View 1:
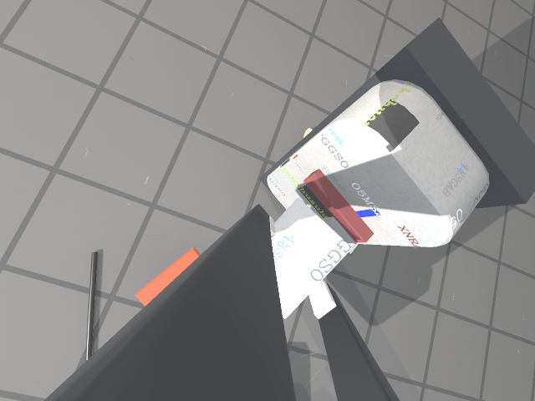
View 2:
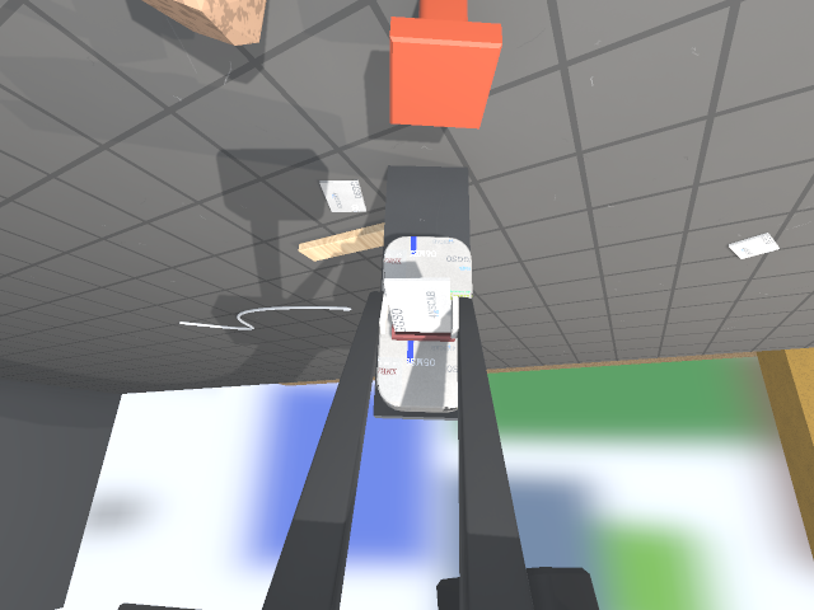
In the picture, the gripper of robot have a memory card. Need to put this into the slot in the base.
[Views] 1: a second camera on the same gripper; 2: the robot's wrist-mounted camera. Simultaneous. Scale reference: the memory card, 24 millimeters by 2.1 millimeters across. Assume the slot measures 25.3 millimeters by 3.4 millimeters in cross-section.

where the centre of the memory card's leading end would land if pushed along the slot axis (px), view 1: (335, 211)
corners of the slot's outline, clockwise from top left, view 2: (394, 327), (452, 328), (452, 336), (394, 334)
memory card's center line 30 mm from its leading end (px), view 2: (416, 283)
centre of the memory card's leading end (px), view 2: (423, 330)
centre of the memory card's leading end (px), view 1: (325, 222)
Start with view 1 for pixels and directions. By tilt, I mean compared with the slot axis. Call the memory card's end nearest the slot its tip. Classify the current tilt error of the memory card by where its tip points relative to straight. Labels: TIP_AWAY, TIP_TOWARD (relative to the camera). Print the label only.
TIP_TOWARD
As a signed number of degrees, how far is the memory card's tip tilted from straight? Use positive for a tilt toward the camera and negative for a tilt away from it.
+19°
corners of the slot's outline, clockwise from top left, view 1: (307, 183), (311, 181), (361, 239), (355, 239)
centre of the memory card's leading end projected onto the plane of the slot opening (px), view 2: (422, 333)
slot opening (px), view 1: (333, 211)
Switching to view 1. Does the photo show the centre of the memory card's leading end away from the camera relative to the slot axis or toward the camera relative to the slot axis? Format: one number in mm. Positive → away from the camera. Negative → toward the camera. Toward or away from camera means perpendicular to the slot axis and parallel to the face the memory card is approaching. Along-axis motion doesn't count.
-1
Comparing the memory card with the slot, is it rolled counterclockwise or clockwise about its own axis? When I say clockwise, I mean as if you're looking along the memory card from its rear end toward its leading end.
clockwise
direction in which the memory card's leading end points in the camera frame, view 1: [0.68, -0.74, -0.03]
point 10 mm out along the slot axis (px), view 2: (424, 324)
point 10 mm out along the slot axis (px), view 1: (313, 232)
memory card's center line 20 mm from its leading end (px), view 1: (282, 268)
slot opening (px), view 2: (423, 331)
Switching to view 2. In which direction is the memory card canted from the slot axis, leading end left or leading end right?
right
